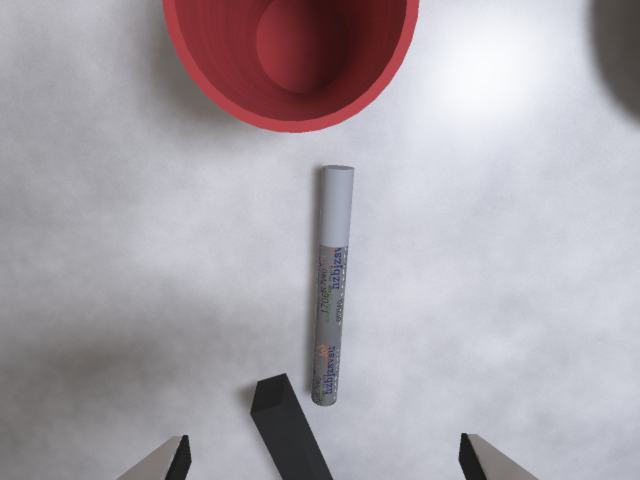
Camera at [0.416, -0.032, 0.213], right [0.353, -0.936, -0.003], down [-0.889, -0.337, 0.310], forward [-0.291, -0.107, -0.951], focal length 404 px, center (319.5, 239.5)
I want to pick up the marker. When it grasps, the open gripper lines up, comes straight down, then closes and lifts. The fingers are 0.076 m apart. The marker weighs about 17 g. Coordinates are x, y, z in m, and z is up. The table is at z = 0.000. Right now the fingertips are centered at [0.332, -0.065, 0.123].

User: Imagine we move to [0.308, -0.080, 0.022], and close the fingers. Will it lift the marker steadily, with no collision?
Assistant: No

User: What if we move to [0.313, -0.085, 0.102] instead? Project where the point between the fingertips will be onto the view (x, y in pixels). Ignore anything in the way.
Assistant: [358, 453]

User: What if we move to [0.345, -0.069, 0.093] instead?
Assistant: [348, 351]

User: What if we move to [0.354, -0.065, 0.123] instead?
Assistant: [355, 383]

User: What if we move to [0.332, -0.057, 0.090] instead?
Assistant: [303, 367]
